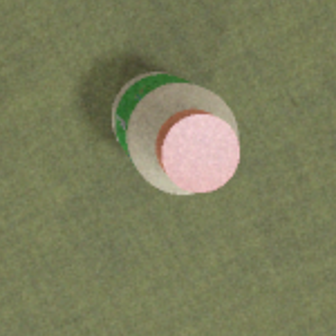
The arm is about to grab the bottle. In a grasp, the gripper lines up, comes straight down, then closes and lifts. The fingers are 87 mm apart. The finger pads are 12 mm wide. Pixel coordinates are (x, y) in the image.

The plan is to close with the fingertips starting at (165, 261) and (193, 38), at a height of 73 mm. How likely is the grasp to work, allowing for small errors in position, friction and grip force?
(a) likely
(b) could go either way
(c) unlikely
a
